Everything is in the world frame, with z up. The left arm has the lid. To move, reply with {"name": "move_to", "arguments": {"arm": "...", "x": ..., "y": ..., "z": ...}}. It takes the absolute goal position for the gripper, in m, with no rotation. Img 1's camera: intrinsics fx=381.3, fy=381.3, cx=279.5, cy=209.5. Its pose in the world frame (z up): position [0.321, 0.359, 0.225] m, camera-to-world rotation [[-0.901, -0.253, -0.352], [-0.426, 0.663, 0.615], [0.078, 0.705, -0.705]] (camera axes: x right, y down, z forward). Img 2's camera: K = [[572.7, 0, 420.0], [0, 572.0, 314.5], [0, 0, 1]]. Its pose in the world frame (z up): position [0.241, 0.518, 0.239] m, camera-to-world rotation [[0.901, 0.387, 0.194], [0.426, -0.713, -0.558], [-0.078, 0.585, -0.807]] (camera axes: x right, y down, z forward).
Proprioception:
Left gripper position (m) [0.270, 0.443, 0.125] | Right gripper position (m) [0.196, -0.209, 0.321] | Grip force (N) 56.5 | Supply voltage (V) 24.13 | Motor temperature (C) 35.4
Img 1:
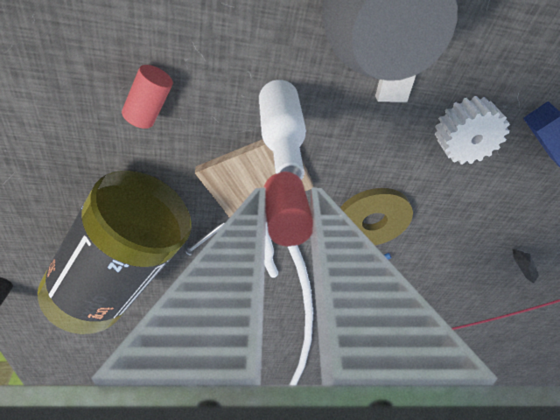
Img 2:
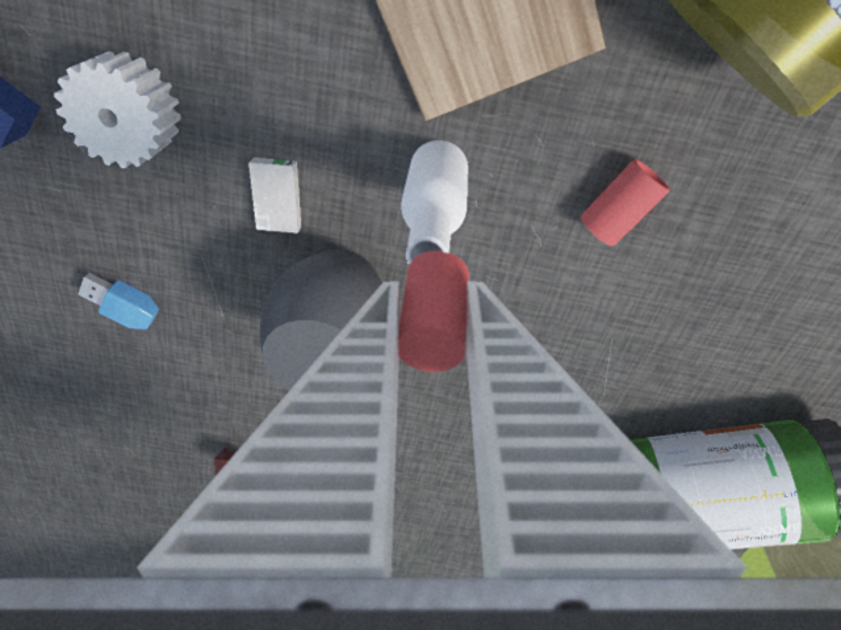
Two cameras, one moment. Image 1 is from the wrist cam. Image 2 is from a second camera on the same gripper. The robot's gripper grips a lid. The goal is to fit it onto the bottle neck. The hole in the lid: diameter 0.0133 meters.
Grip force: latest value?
56.5 N
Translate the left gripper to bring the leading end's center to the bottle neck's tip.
{"name": "move_to", "arguments": {"arm": "left", "x": 0.267, "y": 0.442, "z": 0.116}}
